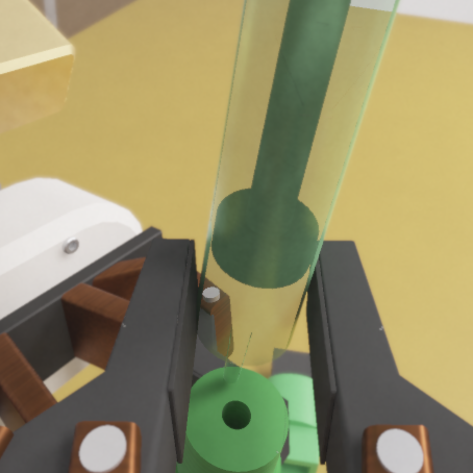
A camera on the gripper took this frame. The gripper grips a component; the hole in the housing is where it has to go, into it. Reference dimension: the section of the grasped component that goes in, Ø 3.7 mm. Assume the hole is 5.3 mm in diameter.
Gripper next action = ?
Shift the component 2.7 mm right and 6.1 mm closer to the camera. Then guide it straight in.

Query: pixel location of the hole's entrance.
[236, 414]

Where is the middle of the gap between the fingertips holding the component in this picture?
[253, 276]

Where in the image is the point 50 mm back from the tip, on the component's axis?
[281, 161]

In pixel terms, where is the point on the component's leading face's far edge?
[232, 369]

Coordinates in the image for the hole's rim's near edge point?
[233, 429]

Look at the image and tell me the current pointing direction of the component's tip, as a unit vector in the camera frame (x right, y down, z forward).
[-0.16, 0.83, 0.53]

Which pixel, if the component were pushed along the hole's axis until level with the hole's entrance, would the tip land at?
[230, 380]
